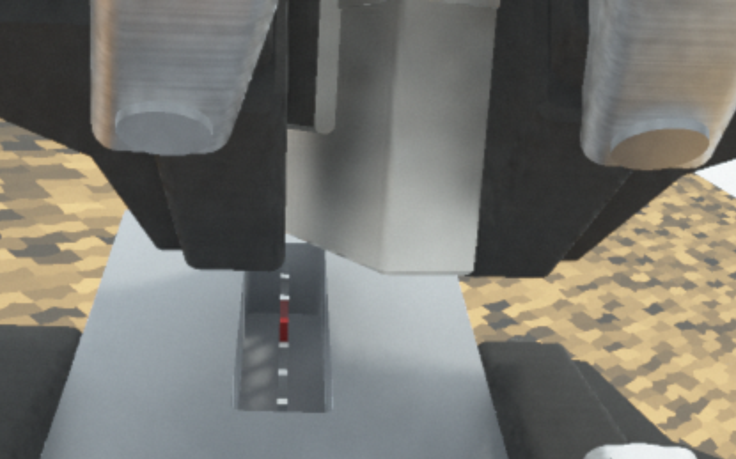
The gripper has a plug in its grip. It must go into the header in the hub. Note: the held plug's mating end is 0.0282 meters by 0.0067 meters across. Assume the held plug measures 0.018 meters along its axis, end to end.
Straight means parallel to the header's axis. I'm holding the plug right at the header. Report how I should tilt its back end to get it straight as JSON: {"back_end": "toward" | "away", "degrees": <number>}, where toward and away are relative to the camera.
{"back_end": "toward", "degrees": 16}

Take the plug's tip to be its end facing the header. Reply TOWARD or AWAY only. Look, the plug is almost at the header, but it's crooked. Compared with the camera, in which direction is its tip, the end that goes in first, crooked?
TOWARD
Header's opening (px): [284, 315]
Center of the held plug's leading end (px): [349, 244]
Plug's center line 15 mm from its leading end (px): [363, 25]
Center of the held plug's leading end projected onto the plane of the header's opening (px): [345, 317]

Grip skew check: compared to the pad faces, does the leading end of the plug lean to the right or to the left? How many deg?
Left, 1°
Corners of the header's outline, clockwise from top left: [246, 240], [325, 243], [333, 413], [230, 410]
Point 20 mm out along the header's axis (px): [291, 44]
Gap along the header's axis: 6.0 mm

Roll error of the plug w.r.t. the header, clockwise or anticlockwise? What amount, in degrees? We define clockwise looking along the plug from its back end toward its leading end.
Anticlockwise, 18°

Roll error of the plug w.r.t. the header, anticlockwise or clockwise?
Anticlockwise
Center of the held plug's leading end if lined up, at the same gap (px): [286, 242]

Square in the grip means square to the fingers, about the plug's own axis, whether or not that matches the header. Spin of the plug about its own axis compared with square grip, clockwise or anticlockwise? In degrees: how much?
Anticlockwise, 18°

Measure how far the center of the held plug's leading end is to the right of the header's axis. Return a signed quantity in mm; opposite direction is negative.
4.8

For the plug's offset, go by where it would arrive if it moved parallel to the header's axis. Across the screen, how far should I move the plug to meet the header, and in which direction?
4.8 mm to the left
